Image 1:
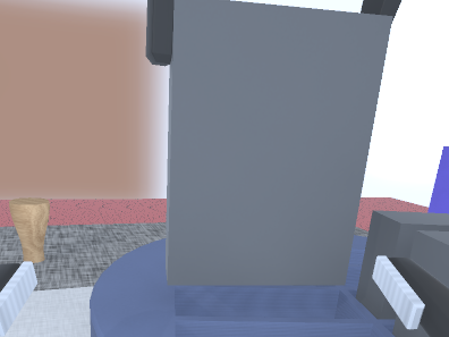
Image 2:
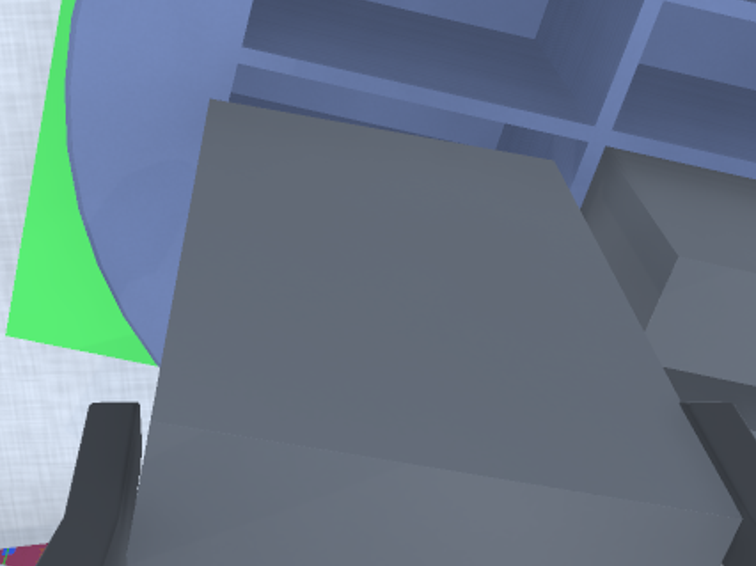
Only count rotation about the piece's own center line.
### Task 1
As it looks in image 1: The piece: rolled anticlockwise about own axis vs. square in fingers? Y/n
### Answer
No
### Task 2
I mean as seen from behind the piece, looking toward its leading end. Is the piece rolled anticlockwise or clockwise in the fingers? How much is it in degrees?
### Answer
10° clockwise
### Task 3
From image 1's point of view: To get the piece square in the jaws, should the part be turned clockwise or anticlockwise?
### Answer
Anticlockwise
